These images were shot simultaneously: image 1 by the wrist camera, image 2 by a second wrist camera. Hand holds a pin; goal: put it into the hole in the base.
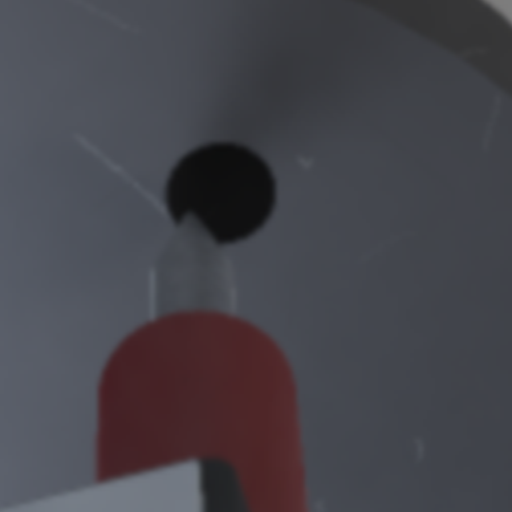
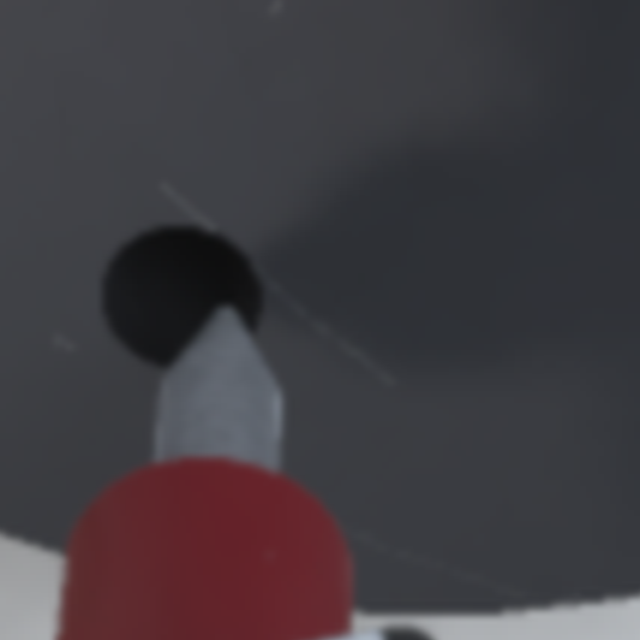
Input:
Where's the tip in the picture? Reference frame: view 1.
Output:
[189, 218]
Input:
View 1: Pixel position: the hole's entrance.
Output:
[220, 194]
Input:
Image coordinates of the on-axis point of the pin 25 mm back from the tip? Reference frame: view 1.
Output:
[198, 439]
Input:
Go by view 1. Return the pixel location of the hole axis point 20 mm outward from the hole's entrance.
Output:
[231, 361]
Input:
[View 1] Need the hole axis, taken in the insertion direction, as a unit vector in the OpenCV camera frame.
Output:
[-0.01, -0.66, 0.75]
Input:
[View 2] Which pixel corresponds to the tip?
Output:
[225, 314]
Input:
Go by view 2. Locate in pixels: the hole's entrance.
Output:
[181, 298]
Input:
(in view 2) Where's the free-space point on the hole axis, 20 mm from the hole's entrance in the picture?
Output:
[160, 548]
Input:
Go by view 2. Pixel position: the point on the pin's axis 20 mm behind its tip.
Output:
[209, 570]
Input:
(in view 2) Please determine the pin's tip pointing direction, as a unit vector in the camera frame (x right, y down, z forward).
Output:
[0.01, -0.67, 0.75]
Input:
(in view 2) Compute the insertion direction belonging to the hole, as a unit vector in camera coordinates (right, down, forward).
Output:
[0.02, -0.67, 0.75]
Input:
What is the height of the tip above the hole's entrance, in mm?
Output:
2 mm
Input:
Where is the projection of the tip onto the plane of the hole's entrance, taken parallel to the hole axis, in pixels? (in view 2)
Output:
[227, 288]
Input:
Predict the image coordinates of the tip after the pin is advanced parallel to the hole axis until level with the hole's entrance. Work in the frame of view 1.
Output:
[189, 201]
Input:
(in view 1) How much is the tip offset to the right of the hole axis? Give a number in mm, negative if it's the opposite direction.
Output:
-2
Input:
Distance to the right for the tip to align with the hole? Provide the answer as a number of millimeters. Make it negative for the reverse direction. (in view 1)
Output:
2
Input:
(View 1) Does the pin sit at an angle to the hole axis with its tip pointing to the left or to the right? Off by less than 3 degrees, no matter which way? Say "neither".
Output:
neither
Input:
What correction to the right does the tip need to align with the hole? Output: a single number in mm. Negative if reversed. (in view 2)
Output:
-2
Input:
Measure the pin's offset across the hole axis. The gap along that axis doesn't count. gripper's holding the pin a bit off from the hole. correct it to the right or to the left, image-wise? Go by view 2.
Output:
to the left
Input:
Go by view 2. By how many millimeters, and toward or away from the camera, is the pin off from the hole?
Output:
1 mm toward the camera.
